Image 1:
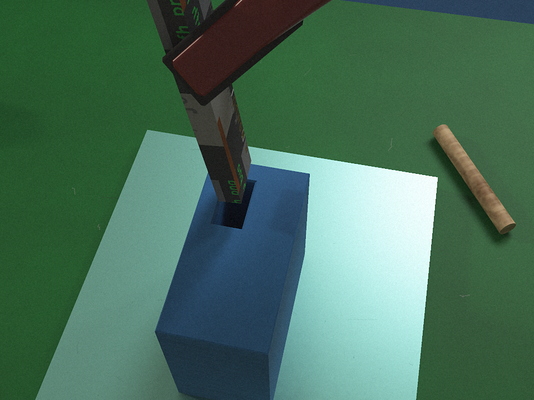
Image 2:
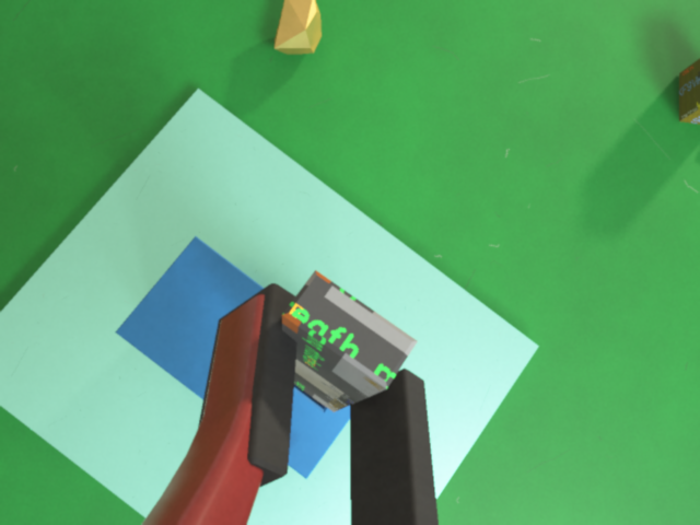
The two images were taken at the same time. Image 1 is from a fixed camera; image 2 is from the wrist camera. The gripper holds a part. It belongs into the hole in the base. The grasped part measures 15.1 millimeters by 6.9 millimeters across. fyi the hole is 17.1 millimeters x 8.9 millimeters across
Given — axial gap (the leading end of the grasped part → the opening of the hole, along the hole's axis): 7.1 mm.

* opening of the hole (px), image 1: (234, 202)
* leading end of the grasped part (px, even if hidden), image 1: (235, 181)
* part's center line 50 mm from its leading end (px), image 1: (200, 65)
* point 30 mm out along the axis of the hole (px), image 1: (227, 139)
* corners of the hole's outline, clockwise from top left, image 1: (226, 177), (254, 182), (241, 228), (212, 223)
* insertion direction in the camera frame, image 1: [0.02, 0.56, 0.83]
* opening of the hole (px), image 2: (307, 374)
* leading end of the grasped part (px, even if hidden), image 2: (316, 382)
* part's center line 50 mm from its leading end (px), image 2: (331, 357)
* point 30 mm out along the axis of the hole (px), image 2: (311, 378)
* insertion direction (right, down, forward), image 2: [-0.10, 0.16, 0.98]
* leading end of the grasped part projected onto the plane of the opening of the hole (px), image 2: (315, 381)
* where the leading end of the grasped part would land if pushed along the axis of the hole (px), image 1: (236, 195)
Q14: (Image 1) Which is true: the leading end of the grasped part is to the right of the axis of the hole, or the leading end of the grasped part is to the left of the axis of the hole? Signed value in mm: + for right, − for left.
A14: 1
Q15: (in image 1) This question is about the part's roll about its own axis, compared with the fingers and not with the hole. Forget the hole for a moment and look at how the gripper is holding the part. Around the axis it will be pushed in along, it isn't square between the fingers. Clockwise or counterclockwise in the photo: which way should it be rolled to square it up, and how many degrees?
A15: counterclockwise, 10 degrees
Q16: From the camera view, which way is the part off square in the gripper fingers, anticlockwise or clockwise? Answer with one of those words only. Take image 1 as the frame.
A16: clockwise
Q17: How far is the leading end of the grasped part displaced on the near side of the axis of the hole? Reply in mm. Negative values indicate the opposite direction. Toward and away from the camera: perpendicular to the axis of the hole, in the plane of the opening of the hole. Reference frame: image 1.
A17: -2
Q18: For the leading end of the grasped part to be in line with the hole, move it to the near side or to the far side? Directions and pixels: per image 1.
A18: near side
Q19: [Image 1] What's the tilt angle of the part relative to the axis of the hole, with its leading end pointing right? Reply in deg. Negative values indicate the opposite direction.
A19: 6
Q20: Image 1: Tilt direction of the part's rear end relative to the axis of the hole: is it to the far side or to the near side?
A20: near side
